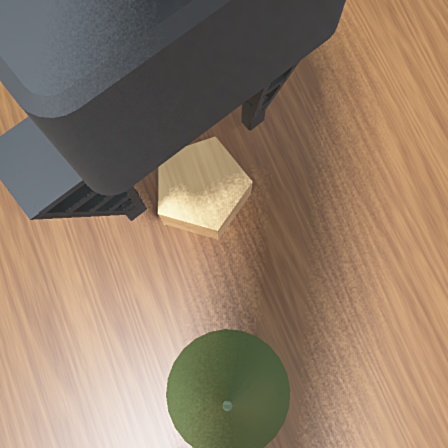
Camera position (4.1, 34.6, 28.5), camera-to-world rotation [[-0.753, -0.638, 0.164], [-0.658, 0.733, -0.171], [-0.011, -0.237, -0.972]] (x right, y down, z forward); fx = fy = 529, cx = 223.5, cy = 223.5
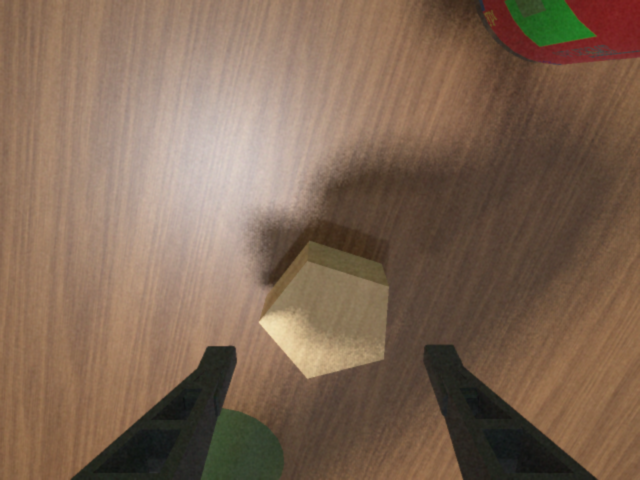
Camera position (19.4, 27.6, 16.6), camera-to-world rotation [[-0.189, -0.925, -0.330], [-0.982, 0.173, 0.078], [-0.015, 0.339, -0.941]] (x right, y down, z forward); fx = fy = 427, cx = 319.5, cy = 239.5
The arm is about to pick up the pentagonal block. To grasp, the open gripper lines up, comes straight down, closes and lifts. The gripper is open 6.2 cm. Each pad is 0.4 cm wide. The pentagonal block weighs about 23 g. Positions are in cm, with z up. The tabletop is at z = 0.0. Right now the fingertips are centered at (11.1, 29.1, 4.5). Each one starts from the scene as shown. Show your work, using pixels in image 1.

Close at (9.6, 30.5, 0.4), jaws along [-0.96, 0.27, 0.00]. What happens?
Open fingertips: (172, 180) and (234, 272)
Their height above the table: 0.4 cm
Way in: a finger hits the pentagonal block at (158, 164).
Answer: A finger hits the pentagonal block on the way in.

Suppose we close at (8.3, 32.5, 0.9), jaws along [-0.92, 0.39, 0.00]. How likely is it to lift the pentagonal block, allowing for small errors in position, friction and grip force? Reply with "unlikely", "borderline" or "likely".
Open fingertips: (170, 216) and (220, 321)
Their height above the table: 0.9 cm
Way in: a finger hits the pentagonal block at (158, 195).
Answer: unlikely

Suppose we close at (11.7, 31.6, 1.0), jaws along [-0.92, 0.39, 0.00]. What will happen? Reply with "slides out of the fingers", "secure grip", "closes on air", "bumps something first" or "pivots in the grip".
Open fingertips: (136, 164) and (183, 265)
Their height above the table: 1.0 cm
Way in: clear.
The fingers overlap it by 1.2 cm from their tips.
They meet a corner or a slope.
That's too steep for friction to hold.
Answer: slides out of the fingers
